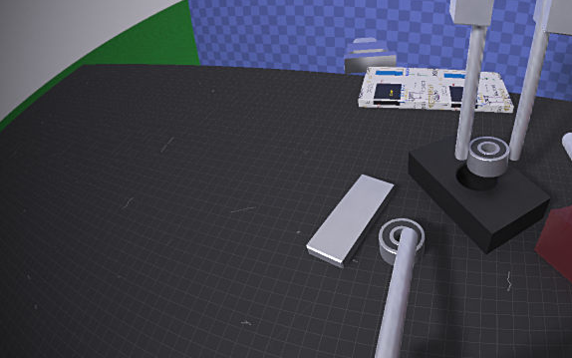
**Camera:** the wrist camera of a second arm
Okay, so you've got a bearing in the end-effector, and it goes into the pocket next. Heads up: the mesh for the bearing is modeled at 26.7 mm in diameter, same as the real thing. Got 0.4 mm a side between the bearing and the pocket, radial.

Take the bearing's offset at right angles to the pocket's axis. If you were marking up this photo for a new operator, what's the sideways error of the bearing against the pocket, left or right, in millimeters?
Right, 5.0 mm
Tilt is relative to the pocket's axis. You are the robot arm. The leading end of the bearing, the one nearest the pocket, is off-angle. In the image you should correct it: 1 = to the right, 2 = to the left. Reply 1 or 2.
2
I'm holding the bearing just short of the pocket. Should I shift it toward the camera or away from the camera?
I should shift it toward the camera.
